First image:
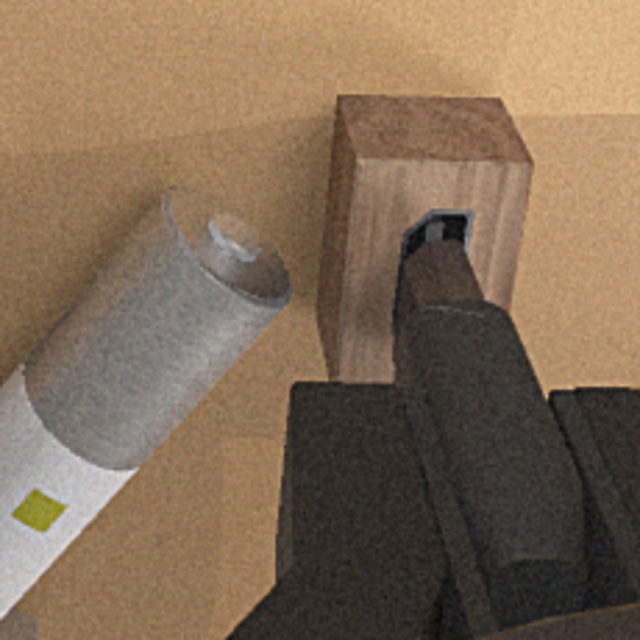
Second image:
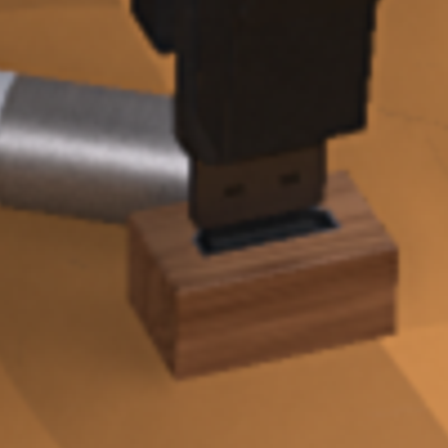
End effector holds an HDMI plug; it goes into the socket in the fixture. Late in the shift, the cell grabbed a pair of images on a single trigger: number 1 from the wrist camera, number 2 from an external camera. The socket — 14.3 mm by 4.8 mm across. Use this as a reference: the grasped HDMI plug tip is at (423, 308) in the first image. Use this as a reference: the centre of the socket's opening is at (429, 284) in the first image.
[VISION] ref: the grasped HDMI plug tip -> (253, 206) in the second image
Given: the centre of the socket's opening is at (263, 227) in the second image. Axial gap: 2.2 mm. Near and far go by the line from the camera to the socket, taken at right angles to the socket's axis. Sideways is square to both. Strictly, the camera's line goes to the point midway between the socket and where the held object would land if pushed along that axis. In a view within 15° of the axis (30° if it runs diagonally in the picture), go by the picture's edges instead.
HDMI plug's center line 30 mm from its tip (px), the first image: (520, 594)
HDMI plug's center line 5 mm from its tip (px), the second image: (254, 166)
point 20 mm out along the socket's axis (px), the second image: (266, 64)
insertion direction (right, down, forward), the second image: [-0.01, 0.87, 0.49]
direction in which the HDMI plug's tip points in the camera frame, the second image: [0.00, 0.87, 0.50]
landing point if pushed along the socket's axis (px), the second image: (252, 224)
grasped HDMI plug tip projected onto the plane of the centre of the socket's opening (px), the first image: (418, 292)
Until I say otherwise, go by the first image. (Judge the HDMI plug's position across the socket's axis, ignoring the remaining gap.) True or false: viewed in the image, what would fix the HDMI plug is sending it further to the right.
True
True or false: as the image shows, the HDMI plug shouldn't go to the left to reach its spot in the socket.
True
